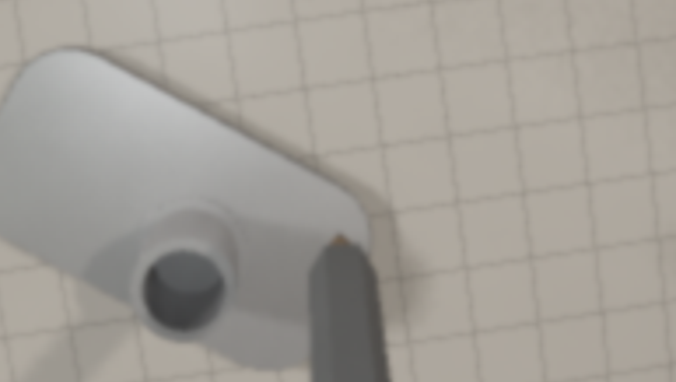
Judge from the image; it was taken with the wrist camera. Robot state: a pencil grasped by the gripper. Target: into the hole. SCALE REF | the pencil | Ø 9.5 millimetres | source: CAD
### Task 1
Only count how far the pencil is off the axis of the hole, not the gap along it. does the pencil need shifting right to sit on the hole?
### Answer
no

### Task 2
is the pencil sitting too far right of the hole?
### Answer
yes

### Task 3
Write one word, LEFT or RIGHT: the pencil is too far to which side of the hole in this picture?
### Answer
RIGHT

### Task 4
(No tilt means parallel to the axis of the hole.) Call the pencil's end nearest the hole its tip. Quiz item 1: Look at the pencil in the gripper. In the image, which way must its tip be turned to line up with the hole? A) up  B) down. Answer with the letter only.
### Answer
B

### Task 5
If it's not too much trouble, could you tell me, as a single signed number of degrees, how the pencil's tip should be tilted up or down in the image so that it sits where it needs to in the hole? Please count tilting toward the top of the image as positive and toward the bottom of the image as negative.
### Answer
-11°

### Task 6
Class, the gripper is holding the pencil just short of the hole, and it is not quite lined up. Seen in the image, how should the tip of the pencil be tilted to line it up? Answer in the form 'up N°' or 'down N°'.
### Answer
down 11°

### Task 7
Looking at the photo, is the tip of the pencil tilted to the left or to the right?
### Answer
To the right.

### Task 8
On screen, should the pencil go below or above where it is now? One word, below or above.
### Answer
below
